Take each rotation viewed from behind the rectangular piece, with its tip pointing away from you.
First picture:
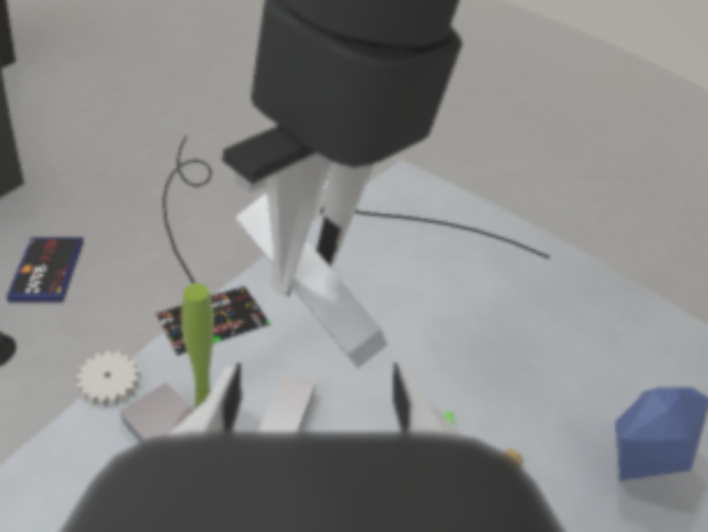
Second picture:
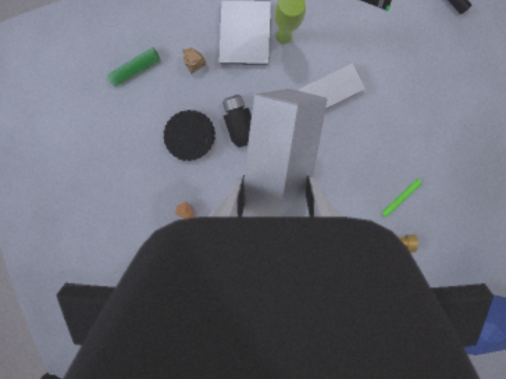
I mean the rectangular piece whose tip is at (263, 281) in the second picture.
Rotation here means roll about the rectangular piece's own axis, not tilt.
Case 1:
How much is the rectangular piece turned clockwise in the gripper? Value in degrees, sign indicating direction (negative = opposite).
+30

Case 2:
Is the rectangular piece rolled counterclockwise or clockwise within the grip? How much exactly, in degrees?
30° clockwise

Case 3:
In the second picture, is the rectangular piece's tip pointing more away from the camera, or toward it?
Away
